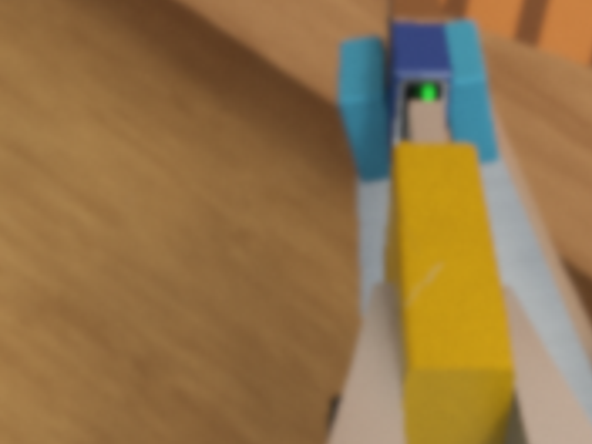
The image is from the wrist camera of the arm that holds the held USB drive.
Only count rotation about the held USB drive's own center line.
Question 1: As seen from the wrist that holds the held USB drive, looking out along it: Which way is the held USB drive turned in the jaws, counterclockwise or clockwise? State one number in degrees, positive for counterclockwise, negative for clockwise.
0
